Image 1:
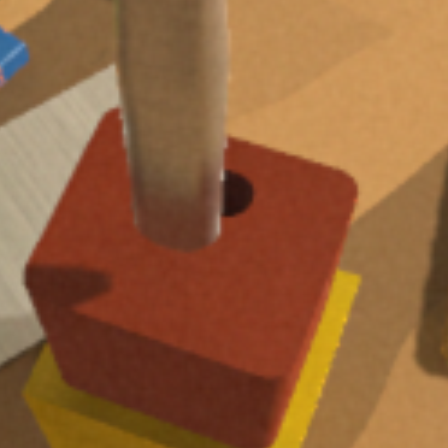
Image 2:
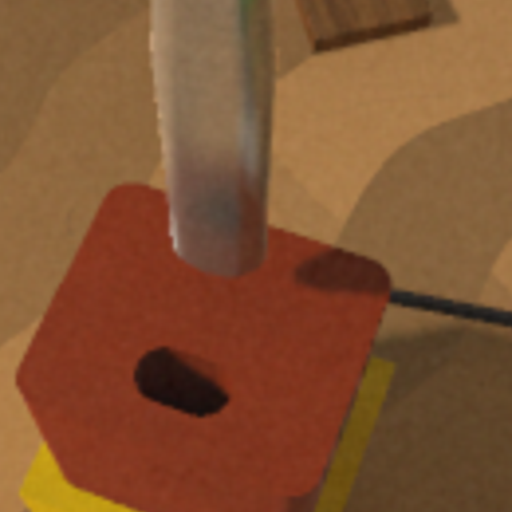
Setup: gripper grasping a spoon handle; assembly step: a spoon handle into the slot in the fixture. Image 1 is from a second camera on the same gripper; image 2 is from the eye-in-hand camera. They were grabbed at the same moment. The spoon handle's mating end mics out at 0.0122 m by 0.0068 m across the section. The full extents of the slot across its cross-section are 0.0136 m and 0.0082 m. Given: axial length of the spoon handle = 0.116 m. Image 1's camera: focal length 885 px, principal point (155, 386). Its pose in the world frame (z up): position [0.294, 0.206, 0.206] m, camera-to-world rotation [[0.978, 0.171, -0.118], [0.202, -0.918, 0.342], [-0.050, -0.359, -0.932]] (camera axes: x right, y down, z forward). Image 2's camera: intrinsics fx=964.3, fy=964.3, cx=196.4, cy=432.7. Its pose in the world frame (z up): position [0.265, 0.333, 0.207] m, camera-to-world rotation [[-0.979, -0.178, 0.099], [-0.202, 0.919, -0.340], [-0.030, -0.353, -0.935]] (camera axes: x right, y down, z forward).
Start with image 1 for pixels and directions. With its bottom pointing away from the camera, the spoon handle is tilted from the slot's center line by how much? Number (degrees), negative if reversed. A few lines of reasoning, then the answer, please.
If it were straight, the spoon handle would be seen about 31° from end-on
It's seen about 30° from end-on
Its back end leans 31 - 30 = 1° nearer to the camera, so its bottom points further from the camera
So: +1

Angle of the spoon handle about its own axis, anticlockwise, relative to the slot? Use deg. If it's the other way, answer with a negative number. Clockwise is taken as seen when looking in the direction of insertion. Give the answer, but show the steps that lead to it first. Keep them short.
Across its bottom, its midline runs from (153, 231) to (201, 243)
Matched to the slot, that would run from (154, 229) to (201, 245)
So it's rolled about 6° anticlockwise
So: +6

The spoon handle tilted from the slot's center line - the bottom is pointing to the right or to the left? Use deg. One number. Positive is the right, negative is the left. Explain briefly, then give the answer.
Bottom at (177, 237)
30 mm back along its center line: (172, 98)
If it were straight, that would be at (170, 97)
The difference has a component of 2.6 px to the right
At about 9.04 px/mm, that's 2.6 / 9.04 = 0.3 mm
Its back end leans asin(0.3 / 30) = 1° that way, so its bottom points to the left
So: -1

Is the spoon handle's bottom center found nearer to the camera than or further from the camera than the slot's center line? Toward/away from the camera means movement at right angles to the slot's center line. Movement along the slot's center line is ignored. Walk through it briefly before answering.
Image 1: bottom at (177, 237), slot at (211, 188)
Image 2: bottom at (220, 262), slot at (182, 381)
Let g be the gap along the axis, d the offset away from image 1's camera, and s the offset to the right in image 1
s ≈ -5.2 mm
In image 1 it looks -6.8 mm out along the axis: 0.55 g + 0.83 d + 0.03 s = -6.8
In image 2 it looks 15.0 mm out along the axis: 0.4 g - 0.91 d + 0.1 s = 15.0
Solving: g = 8.2 mm, d = -13.4 mm
So: nearer

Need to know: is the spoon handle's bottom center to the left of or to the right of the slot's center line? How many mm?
left, 5.2 mm
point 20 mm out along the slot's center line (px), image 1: (212, 104)
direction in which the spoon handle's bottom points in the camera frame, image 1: [0.04, 0.36, 0.93]
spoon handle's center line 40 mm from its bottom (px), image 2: (213, 35)
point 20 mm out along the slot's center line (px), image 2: (175, 311)
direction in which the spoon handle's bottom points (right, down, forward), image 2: [0.04, 0.36, 0.93]
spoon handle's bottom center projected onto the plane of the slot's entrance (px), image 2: (220, 292)
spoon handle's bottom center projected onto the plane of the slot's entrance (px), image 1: (178, 265)
